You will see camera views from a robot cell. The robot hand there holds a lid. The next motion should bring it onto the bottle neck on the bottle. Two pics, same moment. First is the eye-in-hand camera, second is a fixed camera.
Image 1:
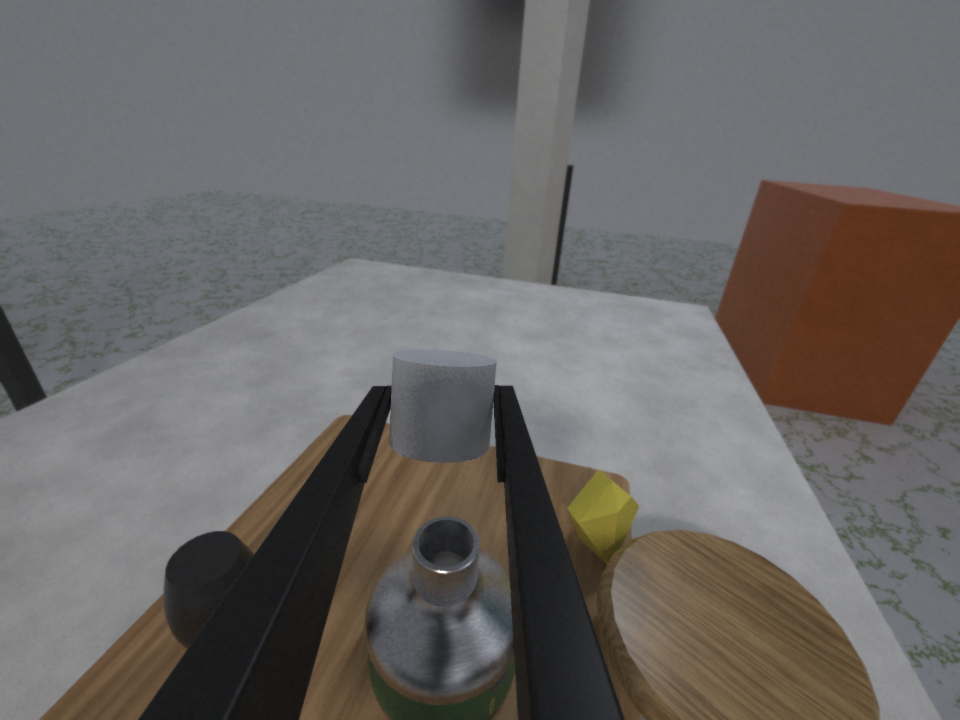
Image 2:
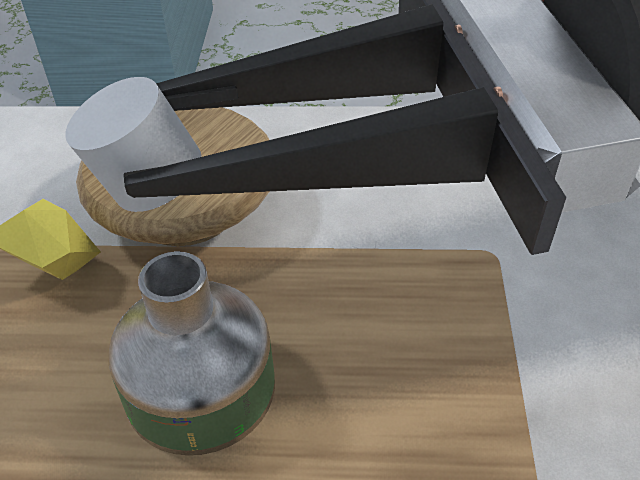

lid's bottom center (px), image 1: (439, 443)
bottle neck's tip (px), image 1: (446, 541)
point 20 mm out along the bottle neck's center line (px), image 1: (447, 502)
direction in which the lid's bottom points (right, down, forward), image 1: [-0.08, 0.99, 0.15]
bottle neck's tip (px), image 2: (172, 275)
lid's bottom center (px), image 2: (158, 175)
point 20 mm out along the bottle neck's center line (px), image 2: (162, 236)
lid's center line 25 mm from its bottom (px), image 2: (115, 116)
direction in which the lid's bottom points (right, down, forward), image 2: [0.36, 0.62, 0.70]
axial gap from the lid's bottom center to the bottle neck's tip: 49 mm
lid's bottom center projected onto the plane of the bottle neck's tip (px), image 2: (182, 278)
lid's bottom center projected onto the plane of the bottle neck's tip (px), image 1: (438, 550)
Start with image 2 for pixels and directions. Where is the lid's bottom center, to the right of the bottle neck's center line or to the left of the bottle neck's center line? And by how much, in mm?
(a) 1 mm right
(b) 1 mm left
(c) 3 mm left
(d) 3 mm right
d
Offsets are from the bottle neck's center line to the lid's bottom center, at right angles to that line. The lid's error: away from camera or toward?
Toward the camera.
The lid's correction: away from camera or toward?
Away from the camera.
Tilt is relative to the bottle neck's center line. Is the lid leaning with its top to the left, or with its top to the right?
Top to the left
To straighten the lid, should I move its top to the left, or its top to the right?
Top to the right
